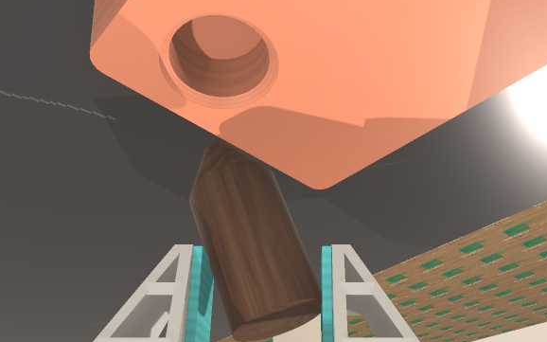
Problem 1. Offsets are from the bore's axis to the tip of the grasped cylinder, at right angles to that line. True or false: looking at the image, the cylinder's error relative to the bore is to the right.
False
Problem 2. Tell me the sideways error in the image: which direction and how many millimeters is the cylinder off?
Left, 1.2 mm
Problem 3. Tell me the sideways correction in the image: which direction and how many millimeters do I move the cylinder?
Right, 1.2 mm
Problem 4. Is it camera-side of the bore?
No.
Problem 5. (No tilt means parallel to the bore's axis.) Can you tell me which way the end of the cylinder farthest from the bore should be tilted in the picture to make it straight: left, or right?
Left
